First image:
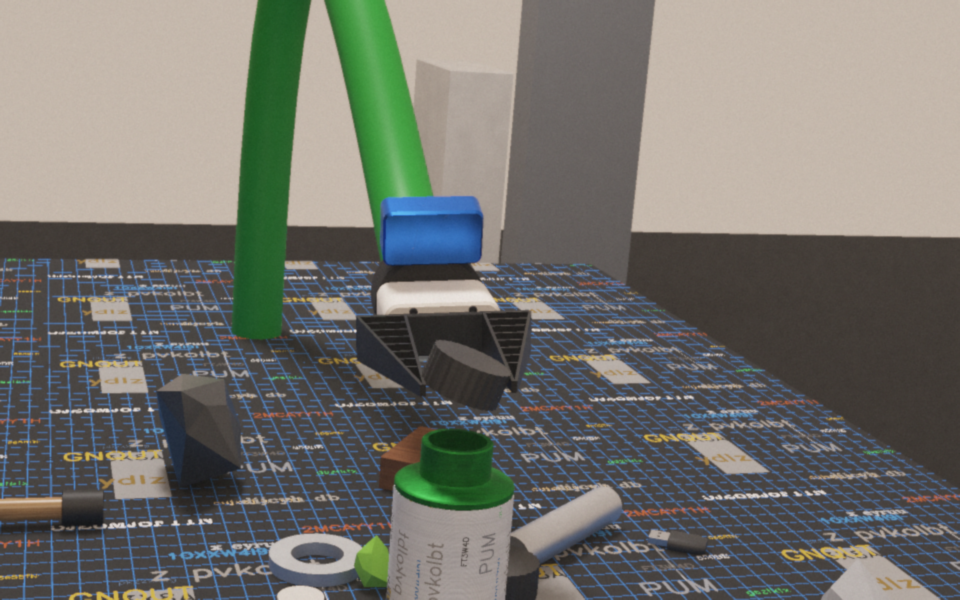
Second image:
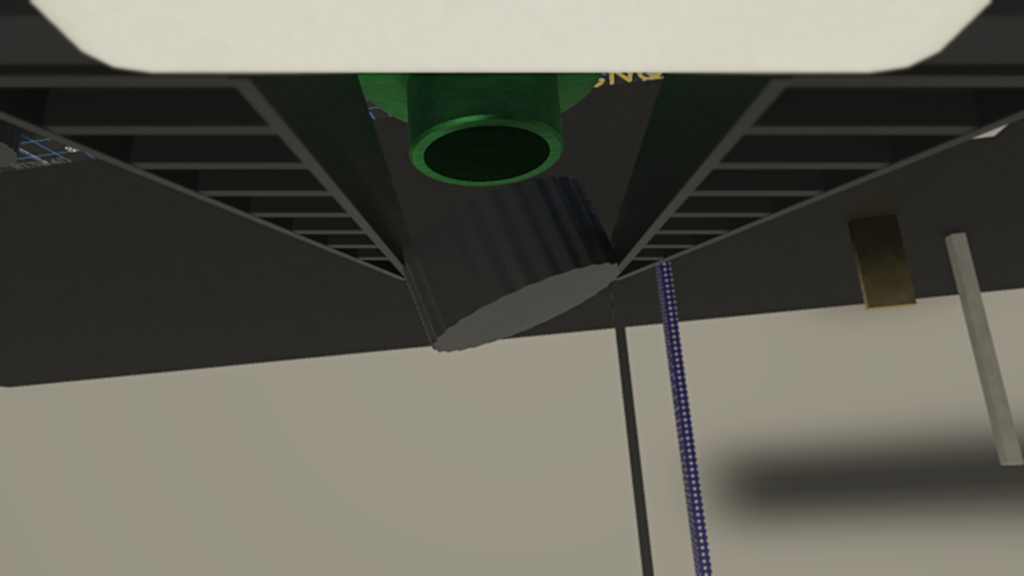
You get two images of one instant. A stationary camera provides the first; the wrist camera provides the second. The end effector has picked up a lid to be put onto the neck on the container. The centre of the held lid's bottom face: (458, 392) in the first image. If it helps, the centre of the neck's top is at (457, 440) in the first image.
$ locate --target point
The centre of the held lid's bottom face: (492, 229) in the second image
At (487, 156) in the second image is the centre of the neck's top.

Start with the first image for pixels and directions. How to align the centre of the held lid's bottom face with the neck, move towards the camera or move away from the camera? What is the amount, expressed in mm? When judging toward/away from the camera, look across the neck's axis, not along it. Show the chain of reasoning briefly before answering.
The first image: leading end at (458, 392), neck at (457, 440)
The second image: leading end at (492, 229), neck at (487, 156)
Let g be the gap along the axis, d the offset away from the first image's camera, and s the offset to the right in the first image
s ≈ -1.5 mm
In the first image it looks 24.3 mm out along the axis: 0.94 g + 0.33 d = 24.3
In the second image it looks 15.3 mm out along the axis: 0.9 g - 0.43 d + 0.07 s = 15.3
Solving: g = 22.2 mm, d = 10.5 mm
So: towards, 10.5 mm
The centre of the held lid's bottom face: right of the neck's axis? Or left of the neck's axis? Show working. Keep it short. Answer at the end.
Leading end at (458, 392), neck at (457, 440)
Gap along the axis ≈ 22.0 mm
Pushed straight on, it lands at (455, 433)
Its miss has a component of 2.9 px left
Scale that way ≈ 1.98 px/mm
Offset = 2.9 / 1.98 = 1.5 mm
So: left
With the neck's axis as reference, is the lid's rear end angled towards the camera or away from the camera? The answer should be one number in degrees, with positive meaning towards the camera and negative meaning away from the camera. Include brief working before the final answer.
If it were straight, the lid would be seen about 72° from end-on
It's seen about 76° from end-on
Its rear end leans 76 - 72 = 4° away from the camera, so its leading end points towards the camera
So: -4
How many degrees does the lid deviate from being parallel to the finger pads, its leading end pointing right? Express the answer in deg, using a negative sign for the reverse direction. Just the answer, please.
-23
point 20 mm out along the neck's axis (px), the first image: (460, 402)
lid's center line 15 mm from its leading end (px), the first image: (470, 365)
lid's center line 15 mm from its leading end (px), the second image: (520, 292)
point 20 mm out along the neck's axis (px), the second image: (492, 236)
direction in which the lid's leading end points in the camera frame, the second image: [-0.39, -0.89, 0.23]
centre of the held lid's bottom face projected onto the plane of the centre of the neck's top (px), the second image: (486, 134)
